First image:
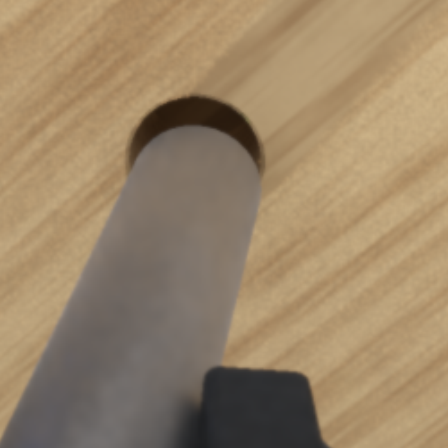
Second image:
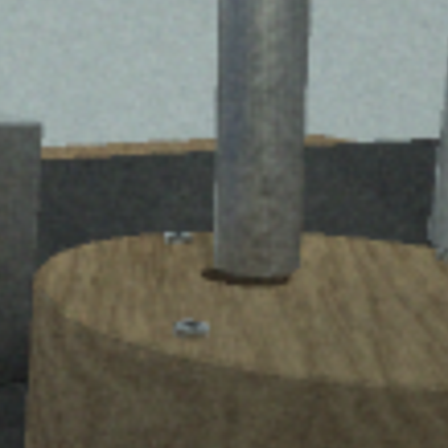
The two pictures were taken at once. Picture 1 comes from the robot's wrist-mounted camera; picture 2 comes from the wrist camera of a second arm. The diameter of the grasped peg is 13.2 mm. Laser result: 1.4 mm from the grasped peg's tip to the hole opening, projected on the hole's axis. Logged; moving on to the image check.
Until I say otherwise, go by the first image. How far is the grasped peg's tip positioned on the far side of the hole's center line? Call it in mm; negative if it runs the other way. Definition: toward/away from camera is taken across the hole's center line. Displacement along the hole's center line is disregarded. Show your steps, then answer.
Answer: The first image: tip at (196, 184), hole at (194, 160)
The second image: tip at (256, 269), hole at (243, 275)
Let g be the gap along the axis, d the offset away from the first image's camera, and s the offset to the right in the first image
s ≈ 0.5 mm
In the first image it looks 2.4 mm out along the axis: 0.34 g + 0.94 d = 2.4
In the second image it looks 1.1 mm out along the axis: 0.97 g - 0.15 d + 0.16 s = 1.1
Solving: g = 1.4 mm, d = 2.1 mm
So: 2.1
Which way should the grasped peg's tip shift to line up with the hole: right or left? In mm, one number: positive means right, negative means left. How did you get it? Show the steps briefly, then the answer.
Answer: Tip at (196, 184), hole at (194, 160)
Gap along the axis ≈ 1.4 mm
Pushed straight in, it lands at (197, 179)
Its miss has a component of 4.5 px right
Scale that way ≈ 9.83 px/mm
Offset = 4.5 / 9.83 = 0.5 mm
So: -0.5
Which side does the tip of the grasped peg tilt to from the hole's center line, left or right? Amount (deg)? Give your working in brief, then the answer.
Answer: Tip at (196, 184)
50 mm back along its center line: (107, 435)
If it were straight, that would be at (172, 439)
The difference has a component of 65.3 px left
At about 14.35 px/mm, that's 65.3 / 14.35 = 4.6 mm
Its tail end leans asin(4.6 / 50) = 5° that way, so its tip points right
So: 5° right
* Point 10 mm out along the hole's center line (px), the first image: (191, 196)
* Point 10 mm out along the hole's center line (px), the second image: (249, 213)
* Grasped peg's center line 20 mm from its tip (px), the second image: (260, 143)
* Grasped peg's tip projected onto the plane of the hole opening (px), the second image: (255, 278)
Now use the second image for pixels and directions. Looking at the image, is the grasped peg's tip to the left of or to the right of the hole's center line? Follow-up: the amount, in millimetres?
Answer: 1.8 mm right
